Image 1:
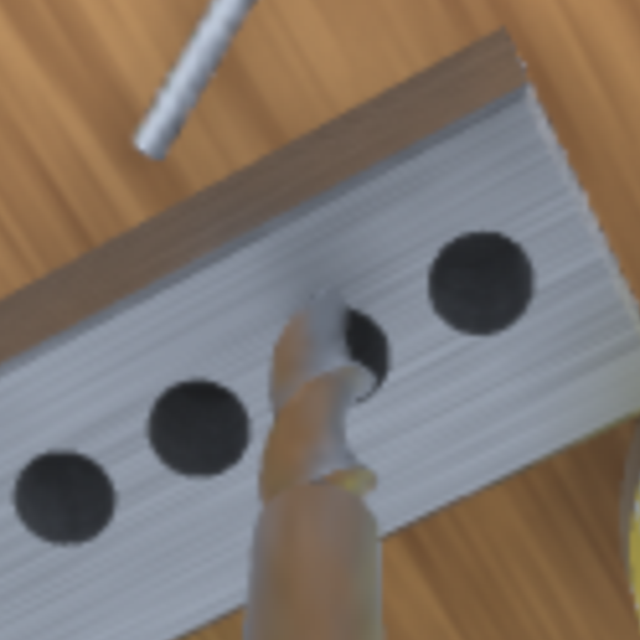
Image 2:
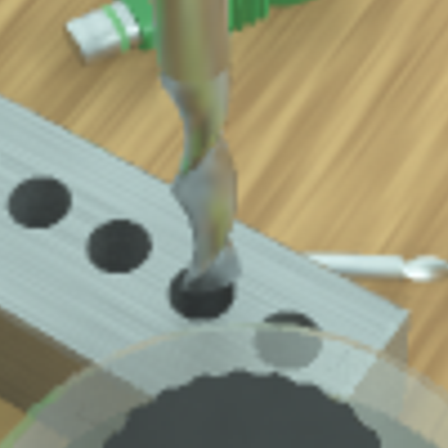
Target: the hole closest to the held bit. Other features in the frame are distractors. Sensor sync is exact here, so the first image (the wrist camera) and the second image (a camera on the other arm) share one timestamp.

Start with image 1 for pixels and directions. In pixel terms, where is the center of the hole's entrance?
[337, 357]
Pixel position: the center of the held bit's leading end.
[323, 335]
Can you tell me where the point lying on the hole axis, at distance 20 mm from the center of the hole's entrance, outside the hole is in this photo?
[340, 441]
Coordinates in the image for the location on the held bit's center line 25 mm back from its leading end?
[320, 439]
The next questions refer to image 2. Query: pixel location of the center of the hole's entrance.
[201, 292]
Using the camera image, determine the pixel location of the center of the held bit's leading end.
[211, 278]
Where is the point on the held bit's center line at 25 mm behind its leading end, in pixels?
[202, 161]
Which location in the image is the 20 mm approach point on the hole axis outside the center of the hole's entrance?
[194, 202]
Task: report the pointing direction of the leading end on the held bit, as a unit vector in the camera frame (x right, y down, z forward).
[0.06, 0.67, 0.74]
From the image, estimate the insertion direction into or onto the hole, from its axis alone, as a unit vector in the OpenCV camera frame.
[0.05, 0.66, 0.75]
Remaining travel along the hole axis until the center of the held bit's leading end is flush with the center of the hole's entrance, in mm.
0.2 mm
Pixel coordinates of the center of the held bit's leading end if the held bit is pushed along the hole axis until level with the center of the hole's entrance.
[211, 279]
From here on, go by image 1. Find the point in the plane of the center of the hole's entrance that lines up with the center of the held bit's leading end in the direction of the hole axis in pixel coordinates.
[323, 334]
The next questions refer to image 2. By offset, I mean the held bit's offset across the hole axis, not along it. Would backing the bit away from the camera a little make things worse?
Yes
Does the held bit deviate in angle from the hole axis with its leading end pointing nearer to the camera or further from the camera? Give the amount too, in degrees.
Nearer, 0.9°
